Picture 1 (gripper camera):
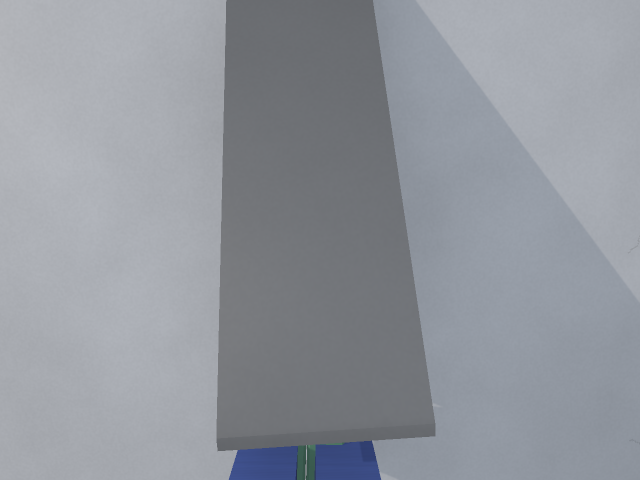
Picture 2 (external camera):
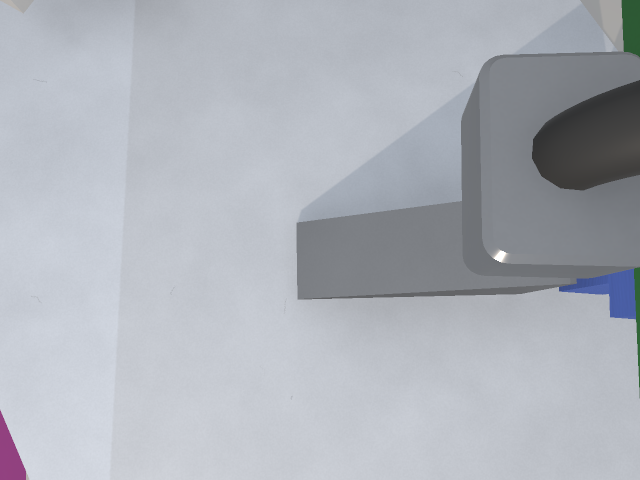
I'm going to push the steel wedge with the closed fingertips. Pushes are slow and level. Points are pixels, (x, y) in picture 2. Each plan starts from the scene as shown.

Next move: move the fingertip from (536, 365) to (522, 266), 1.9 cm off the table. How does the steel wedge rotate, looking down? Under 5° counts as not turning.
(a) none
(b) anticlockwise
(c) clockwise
b

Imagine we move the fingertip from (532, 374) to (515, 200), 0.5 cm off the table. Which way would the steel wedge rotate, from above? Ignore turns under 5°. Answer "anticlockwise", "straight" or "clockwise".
anticlockwise

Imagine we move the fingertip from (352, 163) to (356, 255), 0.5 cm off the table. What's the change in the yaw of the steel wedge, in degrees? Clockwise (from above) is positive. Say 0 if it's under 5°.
-31
